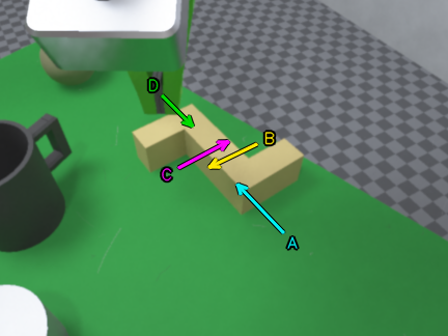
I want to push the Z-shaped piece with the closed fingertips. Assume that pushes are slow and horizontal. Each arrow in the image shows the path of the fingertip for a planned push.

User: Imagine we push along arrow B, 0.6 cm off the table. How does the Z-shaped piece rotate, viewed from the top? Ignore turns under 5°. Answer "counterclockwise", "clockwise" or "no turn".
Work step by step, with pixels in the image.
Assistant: The push goes from [256, 144] to [210, 166].
In the image, it goes mostly left.
The center of mass is at [215, 156]. Projected to the push's height, it's at [215, 163].
The push's line passes through the center of mass.
Pushing left, through the center of mass, slides it with almost no turn.
Answer: no turn
